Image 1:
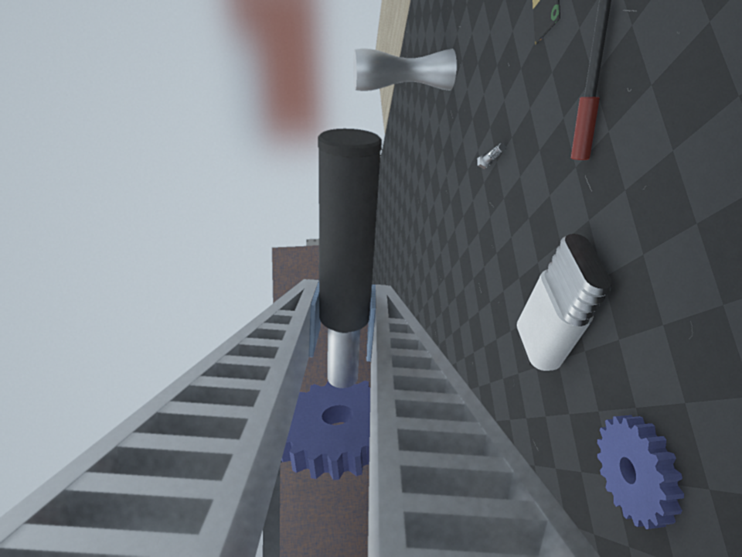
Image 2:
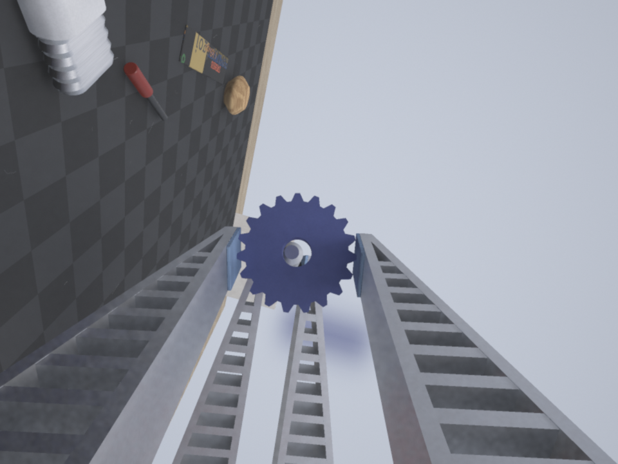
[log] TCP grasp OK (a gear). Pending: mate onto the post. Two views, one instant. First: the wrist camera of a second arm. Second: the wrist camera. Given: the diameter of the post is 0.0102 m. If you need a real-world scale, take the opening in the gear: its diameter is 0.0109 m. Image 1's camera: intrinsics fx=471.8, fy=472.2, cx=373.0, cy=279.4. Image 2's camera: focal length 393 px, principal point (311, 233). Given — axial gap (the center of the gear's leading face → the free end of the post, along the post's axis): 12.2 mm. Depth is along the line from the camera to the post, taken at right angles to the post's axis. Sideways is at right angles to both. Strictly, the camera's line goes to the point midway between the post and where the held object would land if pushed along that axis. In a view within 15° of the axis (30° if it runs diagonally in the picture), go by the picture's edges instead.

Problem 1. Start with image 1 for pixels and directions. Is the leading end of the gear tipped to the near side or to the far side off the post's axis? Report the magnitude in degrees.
11° to the far side
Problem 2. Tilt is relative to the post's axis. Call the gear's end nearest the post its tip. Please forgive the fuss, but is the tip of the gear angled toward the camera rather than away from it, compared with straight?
No
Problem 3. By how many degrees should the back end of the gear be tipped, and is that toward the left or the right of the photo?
6°, toward the left.
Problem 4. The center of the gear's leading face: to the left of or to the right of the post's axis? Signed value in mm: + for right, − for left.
-1.5
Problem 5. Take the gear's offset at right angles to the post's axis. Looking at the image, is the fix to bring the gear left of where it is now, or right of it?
The fix is to bring it right.
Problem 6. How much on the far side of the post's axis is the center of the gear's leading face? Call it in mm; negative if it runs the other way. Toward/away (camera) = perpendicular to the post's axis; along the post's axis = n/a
-3.6
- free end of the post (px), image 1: (342, 381)
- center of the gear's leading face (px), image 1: (337, 414)
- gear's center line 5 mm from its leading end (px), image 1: (338, 426)
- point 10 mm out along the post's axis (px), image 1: (342, 402)
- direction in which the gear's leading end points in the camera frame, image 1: [-0.06, -0.93, -0.37]
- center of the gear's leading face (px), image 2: (297, 253)
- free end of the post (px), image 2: (291, 252)
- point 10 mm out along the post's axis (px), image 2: (294, 245)
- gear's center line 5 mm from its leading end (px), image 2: (296, 252)
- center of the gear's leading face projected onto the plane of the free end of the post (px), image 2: (293, 261)
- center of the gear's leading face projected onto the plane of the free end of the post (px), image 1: (337, 389)
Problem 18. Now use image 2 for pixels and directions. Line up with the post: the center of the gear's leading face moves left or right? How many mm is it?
2.3 mm left
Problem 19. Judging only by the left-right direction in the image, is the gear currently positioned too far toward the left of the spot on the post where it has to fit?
No
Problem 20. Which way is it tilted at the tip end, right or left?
right
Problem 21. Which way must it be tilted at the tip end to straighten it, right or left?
left
